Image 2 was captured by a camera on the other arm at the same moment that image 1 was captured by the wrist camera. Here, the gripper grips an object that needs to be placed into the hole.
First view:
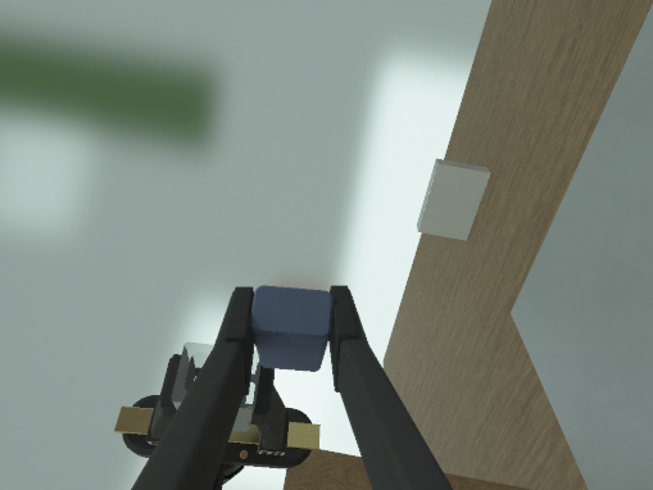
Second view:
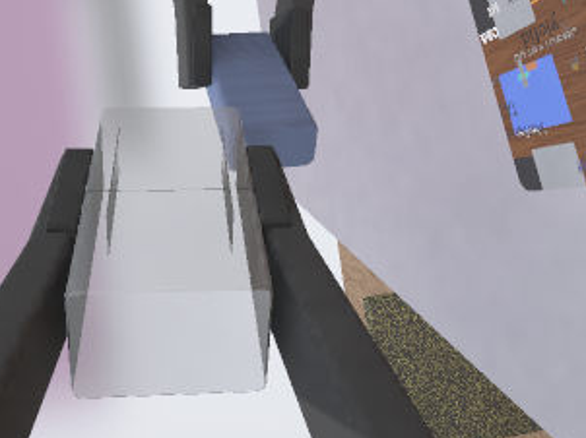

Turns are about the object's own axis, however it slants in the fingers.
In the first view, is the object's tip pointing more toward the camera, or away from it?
Away

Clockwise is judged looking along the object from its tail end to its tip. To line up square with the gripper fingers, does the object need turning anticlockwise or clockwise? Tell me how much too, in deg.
Anticlockwise, 6 deg

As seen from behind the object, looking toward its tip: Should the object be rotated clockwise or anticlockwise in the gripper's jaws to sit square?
Anticlockwise

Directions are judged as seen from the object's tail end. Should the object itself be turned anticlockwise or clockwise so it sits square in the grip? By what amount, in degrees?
Anticlockwise, 6 deg
